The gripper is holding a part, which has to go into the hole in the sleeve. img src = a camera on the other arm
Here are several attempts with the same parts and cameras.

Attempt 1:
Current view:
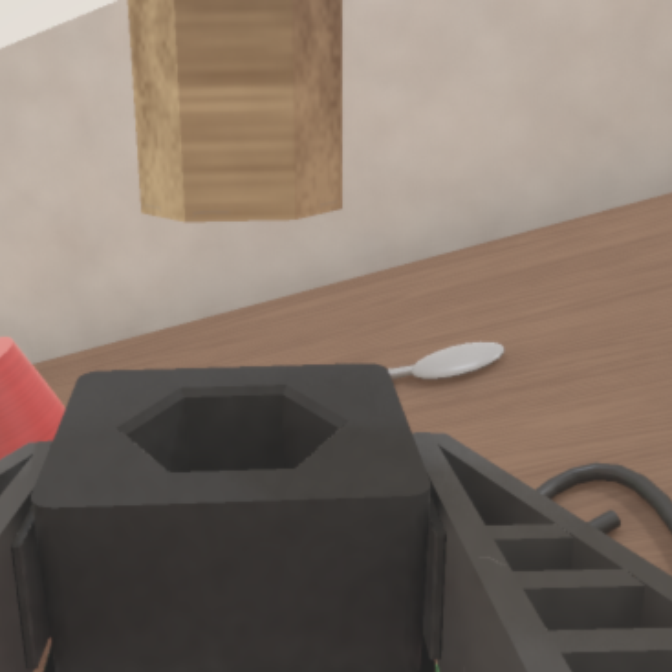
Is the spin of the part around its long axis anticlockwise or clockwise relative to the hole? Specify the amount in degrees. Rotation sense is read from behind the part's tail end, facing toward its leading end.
1 degree clockwise
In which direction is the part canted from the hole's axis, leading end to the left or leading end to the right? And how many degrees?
0 degrees
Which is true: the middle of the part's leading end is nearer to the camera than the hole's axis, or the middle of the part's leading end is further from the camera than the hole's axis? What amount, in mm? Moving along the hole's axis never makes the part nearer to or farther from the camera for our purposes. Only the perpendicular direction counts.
0.8 mm further
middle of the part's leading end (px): x=242, y=211
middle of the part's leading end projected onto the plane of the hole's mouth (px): x=248, y=420

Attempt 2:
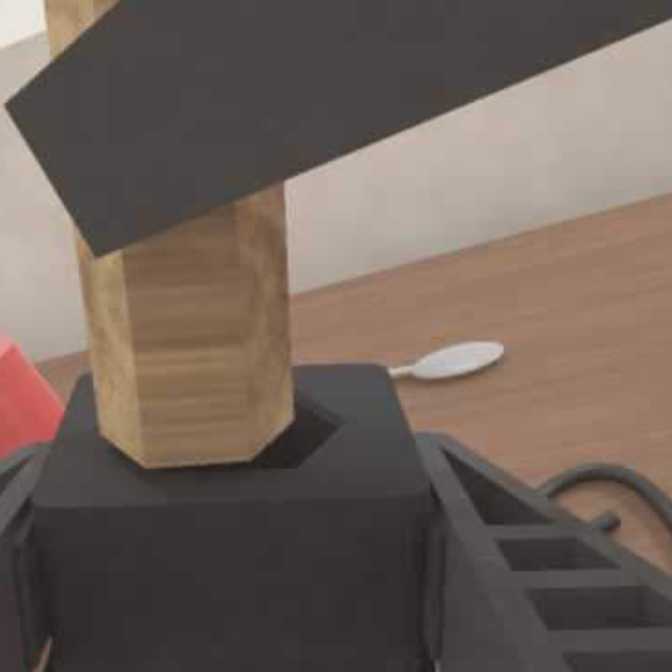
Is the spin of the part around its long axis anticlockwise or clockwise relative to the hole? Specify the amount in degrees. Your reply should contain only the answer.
3 degrees anticlockwise
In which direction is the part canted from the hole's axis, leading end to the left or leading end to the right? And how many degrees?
1 degree right
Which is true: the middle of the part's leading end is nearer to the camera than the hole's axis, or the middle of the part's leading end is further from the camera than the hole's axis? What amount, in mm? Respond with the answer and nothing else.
3.9 mm nearer
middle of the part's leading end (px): x=197, y=427
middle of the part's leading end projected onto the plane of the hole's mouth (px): x=198, y=443

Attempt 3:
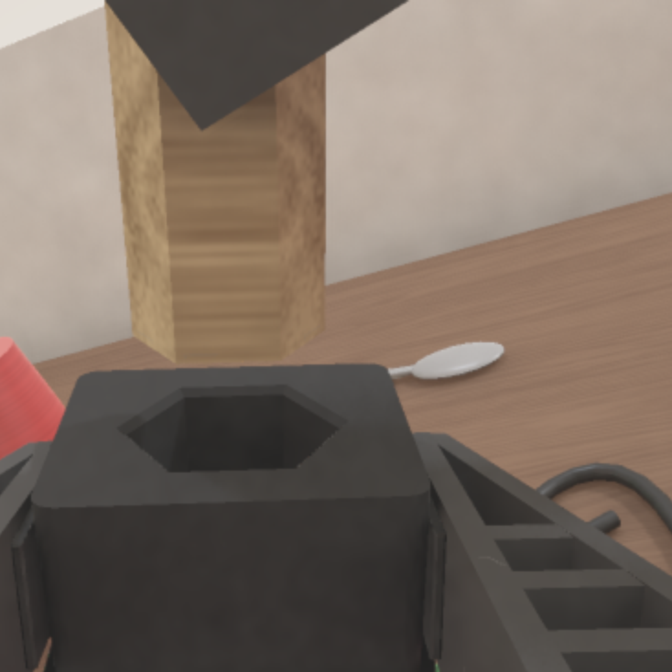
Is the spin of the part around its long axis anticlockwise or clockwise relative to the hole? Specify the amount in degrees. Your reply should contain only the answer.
0 degrees
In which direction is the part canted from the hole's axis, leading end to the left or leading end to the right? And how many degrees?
0 degrees
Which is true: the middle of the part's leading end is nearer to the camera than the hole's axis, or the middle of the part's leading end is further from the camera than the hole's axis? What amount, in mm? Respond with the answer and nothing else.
0.0 mm
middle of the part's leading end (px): x=229, y=332
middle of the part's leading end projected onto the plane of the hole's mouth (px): x=232, y=424

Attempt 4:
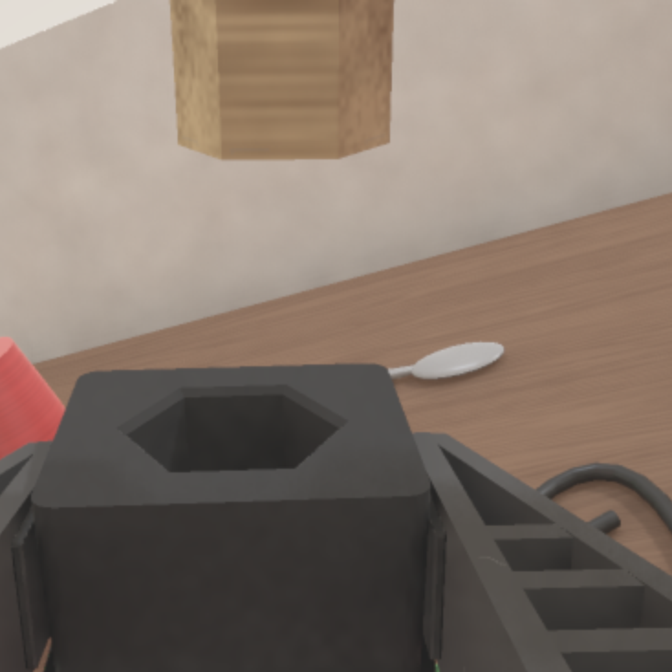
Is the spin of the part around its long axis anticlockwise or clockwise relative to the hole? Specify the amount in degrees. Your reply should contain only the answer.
5 degrees clockwise
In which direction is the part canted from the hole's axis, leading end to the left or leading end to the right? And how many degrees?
0 degrees
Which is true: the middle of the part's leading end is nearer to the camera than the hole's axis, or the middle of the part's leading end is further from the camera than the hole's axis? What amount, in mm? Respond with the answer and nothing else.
1.3 mm nearer
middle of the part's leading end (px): x=283, y=143
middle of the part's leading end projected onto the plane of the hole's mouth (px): x=287, y=428

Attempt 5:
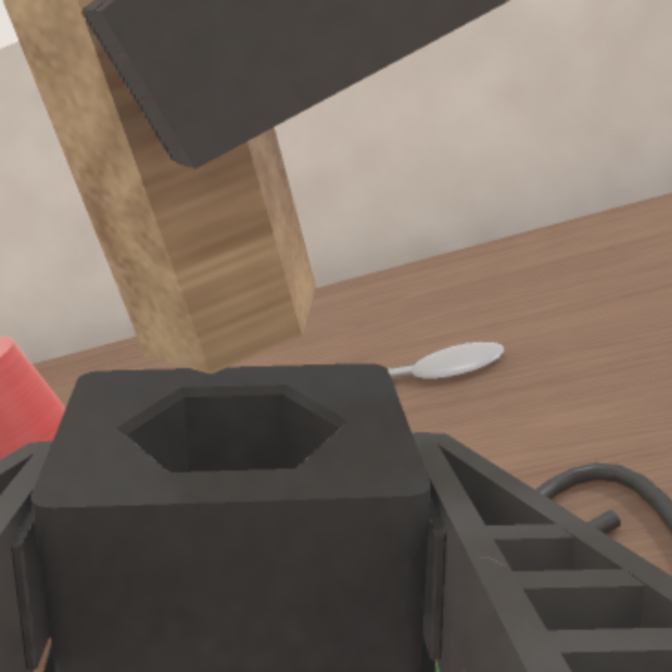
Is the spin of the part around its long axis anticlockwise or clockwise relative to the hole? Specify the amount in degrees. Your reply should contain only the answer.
16 degrees anticlockwise
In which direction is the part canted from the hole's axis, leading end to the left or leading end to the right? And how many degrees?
14 degrees right
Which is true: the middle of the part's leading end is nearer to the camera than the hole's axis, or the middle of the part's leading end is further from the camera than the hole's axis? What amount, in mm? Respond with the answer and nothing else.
3.2 mm further
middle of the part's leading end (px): x=231, y=319
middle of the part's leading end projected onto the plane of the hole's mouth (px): x=235, y=411

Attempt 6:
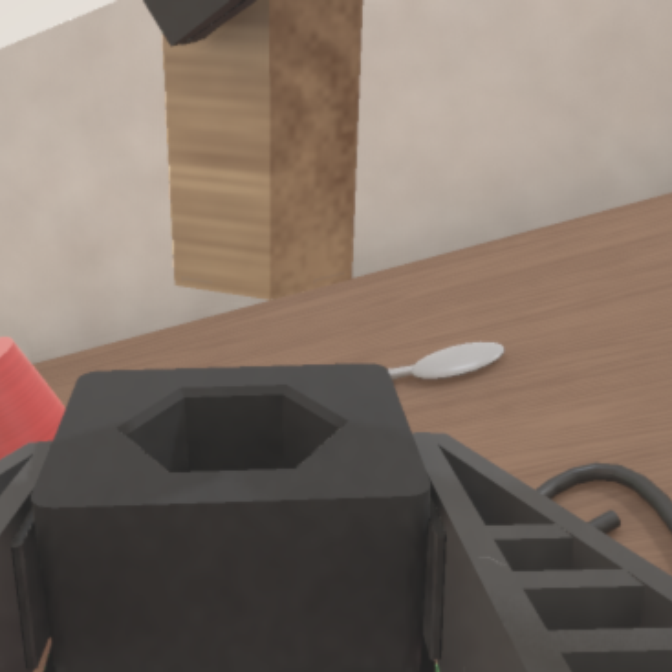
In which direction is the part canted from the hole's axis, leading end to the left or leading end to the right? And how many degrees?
1 degree left
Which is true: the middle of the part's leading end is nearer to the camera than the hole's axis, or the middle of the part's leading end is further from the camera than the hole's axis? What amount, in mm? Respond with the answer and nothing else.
0.5 mm further
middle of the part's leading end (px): x=259, y=266
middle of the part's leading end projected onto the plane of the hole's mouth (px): x=263, y=421

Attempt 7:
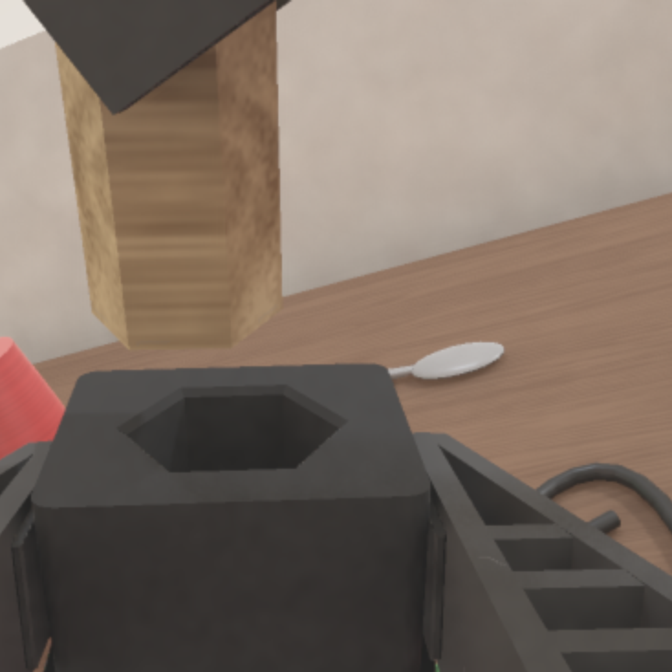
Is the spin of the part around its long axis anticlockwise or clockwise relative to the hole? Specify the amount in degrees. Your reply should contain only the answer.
2 degrees clockwise
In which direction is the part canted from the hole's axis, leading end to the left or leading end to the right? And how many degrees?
1 degree right
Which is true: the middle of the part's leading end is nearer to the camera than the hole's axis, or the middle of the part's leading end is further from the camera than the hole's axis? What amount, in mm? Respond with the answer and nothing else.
1.9 mm further
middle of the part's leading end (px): x=187, y=310
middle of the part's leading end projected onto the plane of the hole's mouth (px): x=193, y=418

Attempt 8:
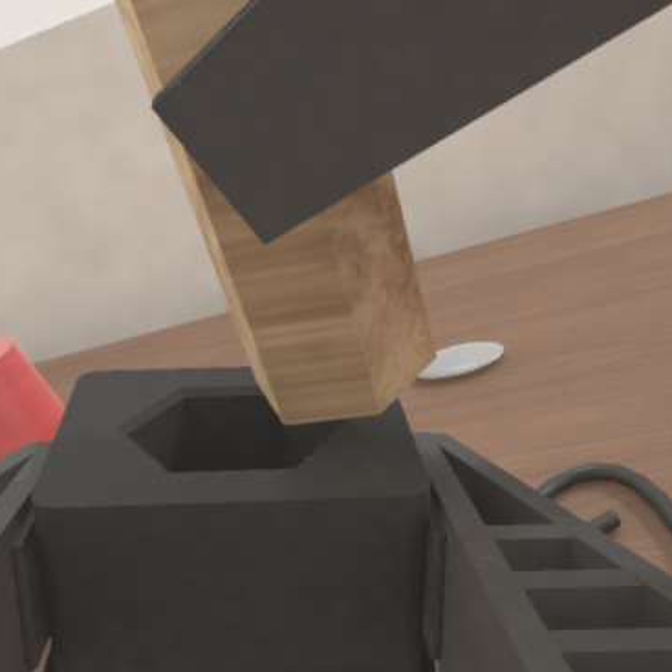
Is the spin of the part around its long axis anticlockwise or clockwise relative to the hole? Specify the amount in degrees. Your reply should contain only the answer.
15 degrees clockwise
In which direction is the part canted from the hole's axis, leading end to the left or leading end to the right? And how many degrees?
16 degrees right
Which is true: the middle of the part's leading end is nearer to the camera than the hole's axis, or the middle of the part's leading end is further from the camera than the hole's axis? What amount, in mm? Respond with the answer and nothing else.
0.7 mm further
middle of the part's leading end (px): x=344, y=370
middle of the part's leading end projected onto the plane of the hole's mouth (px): x=343, y=419
